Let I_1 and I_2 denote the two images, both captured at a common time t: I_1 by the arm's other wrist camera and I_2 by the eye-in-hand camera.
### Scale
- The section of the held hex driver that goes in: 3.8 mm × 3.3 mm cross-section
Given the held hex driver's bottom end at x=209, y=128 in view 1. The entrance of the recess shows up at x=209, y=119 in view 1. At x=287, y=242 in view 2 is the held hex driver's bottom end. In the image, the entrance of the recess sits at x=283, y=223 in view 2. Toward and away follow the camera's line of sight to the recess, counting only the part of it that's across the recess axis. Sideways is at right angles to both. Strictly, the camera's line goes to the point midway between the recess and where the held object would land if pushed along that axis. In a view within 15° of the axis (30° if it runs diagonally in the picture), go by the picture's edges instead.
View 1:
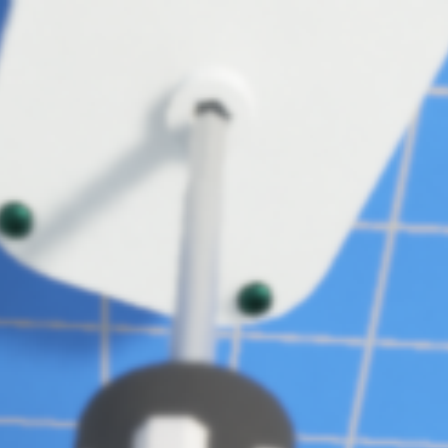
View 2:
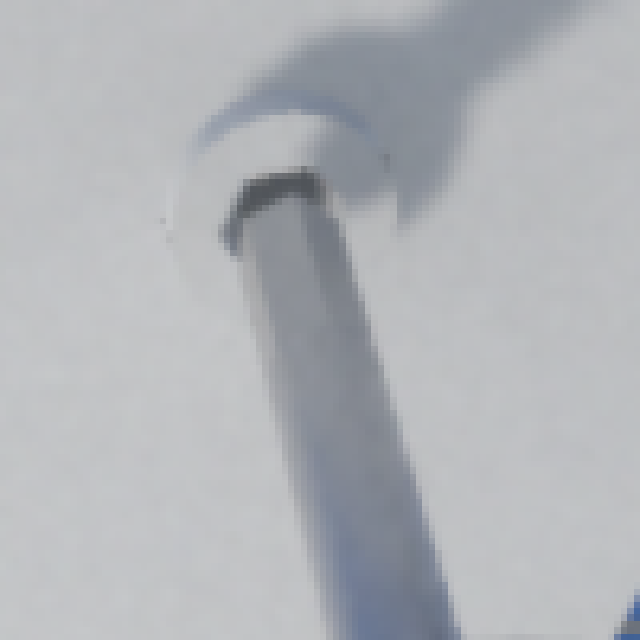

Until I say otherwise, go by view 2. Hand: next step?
Roll the held hex driver 18° clockwise, as seen from its rear end. Then slide it straight in.

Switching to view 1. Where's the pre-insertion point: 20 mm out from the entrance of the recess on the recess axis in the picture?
x=198, y=261

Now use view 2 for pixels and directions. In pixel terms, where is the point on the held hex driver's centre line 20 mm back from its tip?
x=365, y=535

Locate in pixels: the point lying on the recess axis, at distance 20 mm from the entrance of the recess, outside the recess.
x=360, y=511

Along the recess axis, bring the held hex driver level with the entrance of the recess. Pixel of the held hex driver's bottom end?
x=282, y=223

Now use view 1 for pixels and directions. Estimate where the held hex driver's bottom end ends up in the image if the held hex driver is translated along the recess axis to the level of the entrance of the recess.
x=209, y=119
